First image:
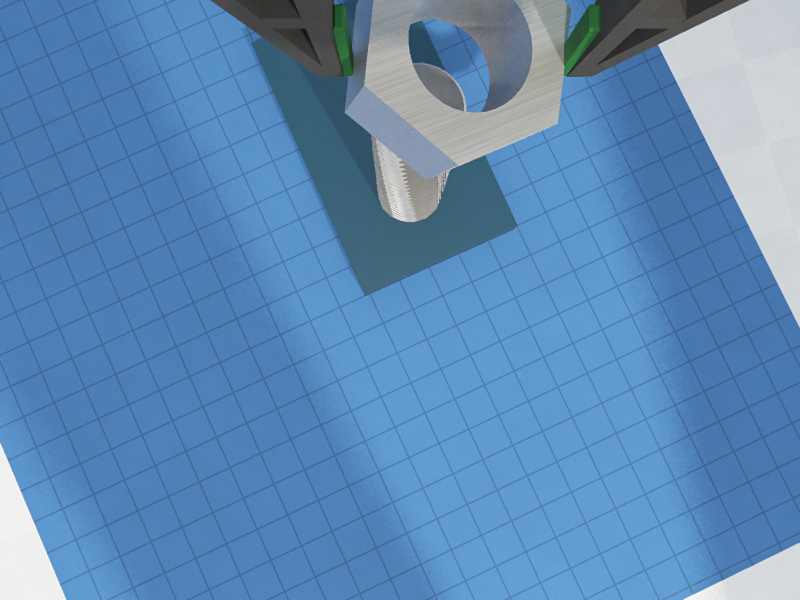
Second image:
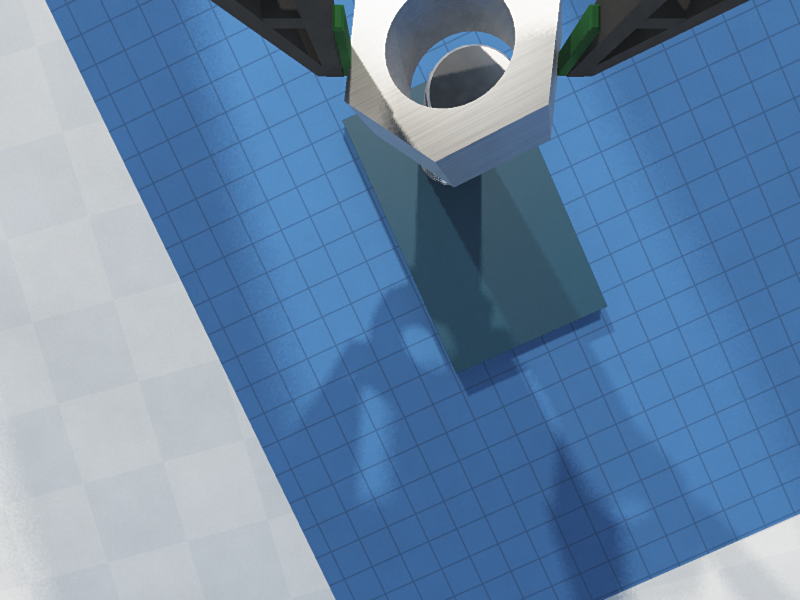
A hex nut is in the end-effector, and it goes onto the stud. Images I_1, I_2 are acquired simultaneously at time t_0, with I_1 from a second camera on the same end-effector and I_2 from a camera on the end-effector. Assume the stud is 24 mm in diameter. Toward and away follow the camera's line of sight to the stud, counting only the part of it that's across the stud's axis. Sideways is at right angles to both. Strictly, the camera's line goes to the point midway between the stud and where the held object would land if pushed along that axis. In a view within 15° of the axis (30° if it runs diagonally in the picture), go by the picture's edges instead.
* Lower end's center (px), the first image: [437, 77]
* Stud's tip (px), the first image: [418, 109]
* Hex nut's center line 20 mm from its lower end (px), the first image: [471, 45]
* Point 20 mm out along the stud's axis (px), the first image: [422, 72]
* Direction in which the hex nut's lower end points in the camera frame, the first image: [-0.26, -0.06, 0.96]
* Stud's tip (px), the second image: [475, 92]
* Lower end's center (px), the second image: [465, 86]
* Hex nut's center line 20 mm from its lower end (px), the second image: [448, 44]
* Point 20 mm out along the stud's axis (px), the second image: [486, 65]
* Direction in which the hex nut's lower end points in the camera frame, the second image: [0.26, 0.06, 0.96]
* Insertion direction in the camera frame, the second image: [0.01, -0.06, 1.00]
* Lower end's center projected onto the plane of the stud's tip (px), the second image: [460, 101]
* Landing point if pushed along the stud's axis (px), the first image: [433, 100]
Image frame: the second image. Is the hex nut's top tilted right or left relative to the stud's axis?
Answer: Left
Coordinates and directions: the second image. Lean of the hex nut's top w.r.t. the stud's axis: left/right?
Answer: Left
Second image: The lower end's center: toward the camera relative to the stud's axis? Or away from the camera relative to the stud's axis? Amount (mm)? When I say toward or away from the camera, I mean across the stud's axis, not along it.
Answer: Toward, 3.2 mm
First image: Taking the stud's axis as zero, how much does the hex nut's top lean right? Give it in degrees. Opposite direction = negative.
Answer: 15.3
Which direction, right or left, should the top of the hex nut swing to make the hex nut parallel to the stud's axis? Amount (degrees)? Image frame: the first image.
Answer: Left, 15.3 deg
